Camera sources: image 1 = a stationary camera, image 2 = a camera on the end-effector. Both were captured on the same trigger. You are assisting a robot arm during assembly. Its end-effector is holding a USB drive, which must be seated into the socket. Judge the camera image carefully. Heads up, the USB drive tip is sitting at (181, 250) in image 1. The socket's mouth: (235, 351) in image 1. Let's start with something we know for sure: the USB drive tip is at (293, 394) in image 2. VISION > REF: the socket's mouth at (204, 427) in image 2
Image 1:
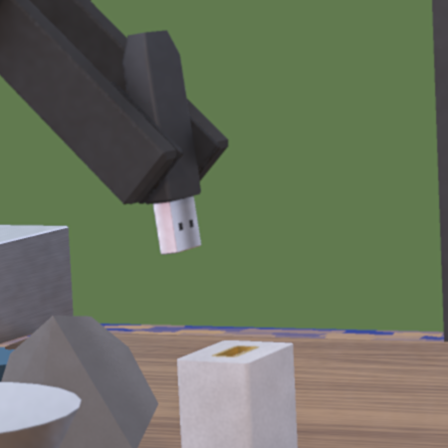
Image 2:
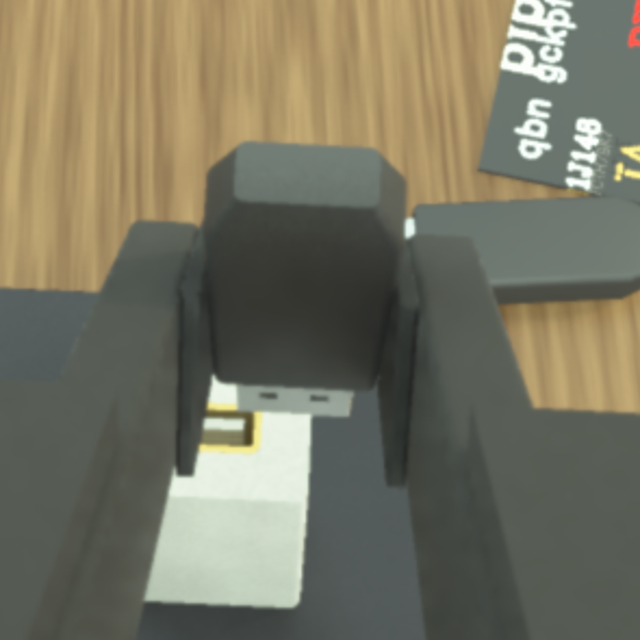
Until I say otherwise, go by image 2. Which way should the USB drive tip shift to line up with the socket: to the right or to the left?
Left
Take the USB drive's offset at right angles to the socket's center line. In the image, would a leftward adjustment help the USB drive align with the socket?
Yes
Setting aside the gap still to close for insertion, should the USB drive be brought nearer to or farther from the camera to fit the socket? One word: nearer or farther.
farther
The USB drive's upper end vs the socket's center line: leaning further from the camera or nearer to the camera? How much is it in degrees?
Nearer, 7°
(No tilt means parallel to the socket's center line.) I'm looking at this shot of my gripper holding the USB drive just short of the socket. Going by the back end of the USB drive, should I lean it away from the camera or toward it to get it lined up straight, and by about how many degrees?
Away from the camera, 7°
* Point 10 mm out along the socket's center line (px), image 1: (233, 309)
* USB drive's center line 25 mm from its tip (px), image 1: (164, 144)
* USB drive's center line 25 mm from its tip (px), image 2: (299, 305)
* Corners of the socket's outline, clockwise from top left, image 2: (155, 406), (255, 411), (253, 447), (152, 442)
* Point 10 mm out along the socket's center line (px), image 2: (201, 391)
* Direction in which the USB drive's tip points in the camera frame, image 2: [-0.01, 0.34, 0.94]
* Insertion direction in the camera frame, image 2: [-0.01, 0.44, 0.90]
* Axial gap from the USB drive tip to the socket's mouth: 25.6 mm
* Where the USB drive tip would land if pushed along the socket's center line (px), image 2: (288, 486)
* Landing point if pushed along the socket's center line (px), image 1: (186, 358)
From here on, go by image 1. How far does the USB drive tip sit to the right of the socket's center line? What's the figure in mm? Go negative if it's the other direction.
-11.6
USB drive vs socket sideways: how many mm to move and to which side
11.6 mm, right
